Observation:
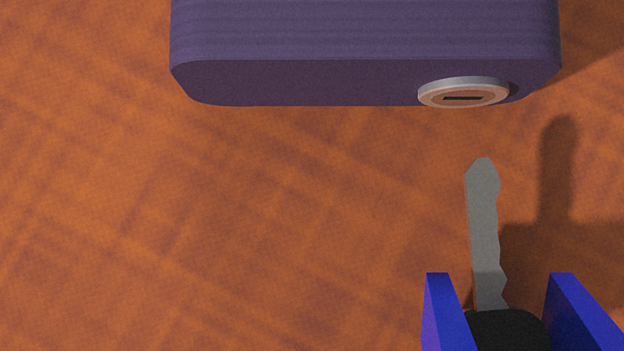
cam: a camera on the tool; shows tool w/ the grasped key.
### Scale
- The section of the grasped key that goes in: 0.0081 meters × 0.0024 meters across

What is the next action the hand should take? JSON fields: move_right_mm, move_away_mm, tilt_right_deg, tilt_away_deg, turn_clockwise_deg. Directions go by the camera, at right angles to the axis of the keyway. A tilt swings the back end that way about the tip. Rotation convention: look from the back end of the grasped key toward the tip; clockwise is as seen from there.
{"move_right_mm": -3.5, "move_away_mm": 2.2, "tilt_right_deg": -3, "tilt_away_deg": -9, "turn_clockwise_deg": 0}
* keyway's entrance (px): (462, 98)
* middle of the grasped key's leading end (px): (481, 157)
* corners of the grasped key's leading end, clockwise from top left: (474, 158), (477, 158), (488, 157), (485, 157)
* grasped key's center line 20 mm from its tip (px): (489, 249)
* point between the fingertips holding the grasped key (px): (494, 306)
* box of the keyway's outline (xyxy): [442, 96, 484, 99]
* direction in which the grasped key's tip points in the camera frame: [-0.09, -1.00, 0.00]
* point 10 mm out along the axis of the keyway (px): (464, 141)
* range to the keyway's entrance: 14.1 cm
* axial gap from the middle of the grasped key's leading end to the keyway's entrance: 14.1 mm
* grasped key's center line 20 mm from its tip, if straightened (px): (485, 250)
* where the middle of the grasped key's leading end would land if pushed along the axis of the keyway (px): (478, 94)
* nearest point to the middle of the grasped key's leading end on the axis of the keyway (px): (465, 160)
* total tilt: 9°
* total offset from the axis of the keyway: 4.1 mm
